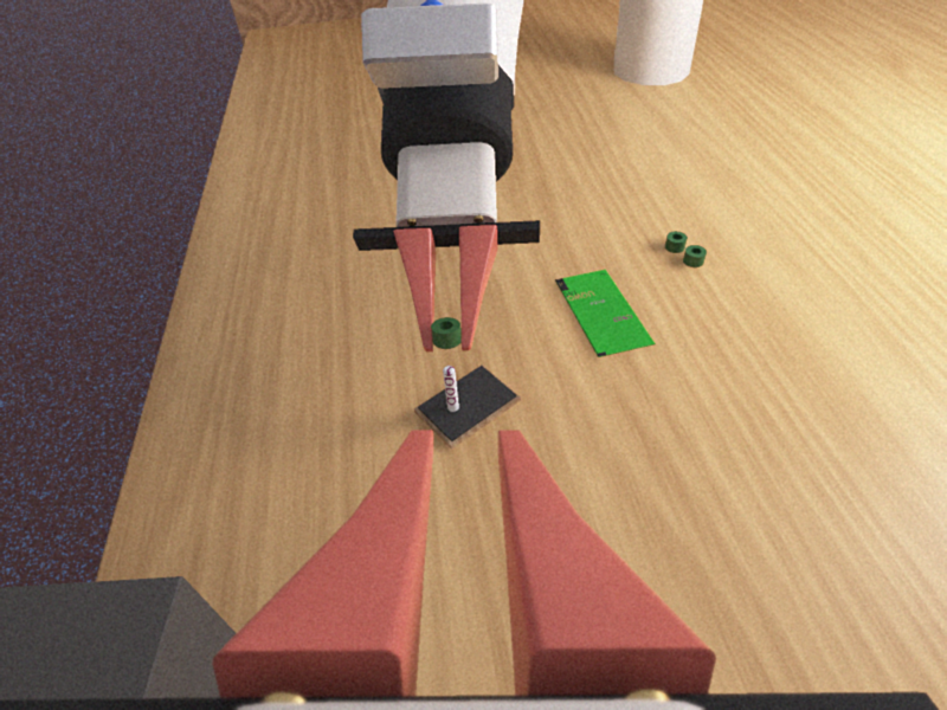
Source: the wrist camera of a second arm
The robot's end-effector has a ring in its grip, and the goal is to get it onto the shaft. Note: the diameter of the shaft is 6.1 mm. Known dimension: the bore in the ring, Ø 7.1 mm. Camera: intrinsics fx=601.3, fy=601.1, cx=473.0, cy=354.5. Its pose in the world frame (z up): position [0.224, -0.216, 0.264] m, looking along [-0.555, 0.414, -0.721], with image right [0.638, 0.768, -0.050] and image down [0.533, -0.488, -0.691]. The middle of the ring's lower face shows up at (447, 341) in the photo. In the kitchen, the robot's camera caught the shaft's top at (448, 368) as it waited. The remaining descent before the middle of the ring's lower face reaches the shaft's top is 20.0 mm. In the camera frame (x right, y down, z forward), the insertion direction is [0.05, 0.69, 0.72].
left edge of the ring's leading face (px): (432, 342)
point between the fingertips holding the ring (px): (447, 349)
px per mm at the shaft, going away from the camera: 1.4
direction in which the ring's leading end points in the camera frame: [0.06, 0.80, 0.60]
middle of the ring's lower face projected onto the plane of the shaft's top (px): (450, 368)
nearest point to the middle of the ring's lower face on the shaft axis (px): (445, 341)
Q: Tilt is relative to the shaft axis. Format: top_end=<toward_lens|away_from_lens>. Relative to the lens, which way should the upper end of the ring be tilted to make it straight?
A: top_end=toward_lens
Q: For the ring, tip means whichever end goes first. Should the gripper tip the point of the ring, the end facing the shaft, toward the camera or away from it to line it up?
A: Away from it
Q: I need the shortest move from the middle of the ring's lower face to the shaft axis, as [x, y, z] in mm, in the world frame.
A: [-0.6, -0.7, 0.0]
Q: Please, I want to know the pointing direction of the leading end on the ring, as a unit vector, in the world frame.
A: [0.13, -0.10, -0.99]
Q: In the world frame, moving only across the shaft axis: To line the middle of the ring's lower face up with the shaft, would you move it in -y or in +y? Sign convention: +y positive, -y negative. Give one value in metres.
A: -0.0007
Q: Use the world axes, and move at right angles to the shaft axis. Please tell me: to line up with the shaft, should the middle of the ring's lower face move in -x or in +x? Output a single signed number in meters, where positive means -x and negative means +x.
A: 0.0006
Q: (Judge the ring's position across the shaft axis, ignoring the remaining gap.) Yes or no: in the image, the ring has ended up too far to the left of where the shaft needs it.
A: No
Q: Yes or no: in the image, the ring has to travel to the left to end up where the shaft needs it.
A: Yes
